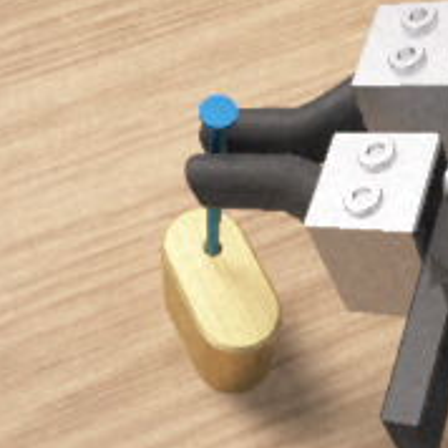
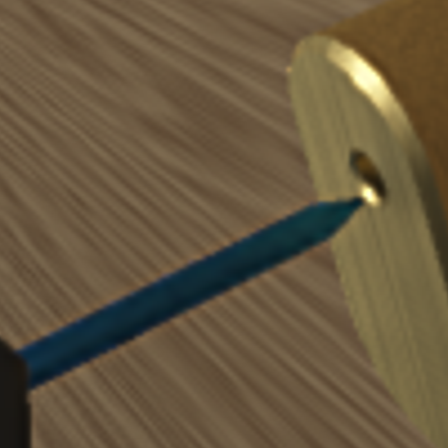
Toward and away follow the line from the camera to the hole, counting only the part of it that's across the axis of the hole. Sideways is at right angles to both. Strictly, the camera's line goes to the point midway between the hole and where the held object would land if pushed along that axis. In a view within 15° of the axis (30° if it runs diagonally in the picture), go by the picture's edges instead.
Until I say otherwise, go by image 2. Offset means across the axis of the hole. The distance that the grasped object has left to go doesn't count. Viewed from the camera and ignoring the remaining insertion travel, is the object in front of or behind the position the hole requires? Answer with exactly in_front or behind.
behind

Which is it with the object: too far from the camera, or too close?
Too far from the camera, 2 mm.

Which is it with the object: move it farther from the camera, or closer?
Move it closer to the camera, 2 mm.

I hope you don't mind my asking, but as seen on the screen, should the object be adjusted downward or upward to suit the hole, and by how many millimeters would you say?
Upward, 1 mm
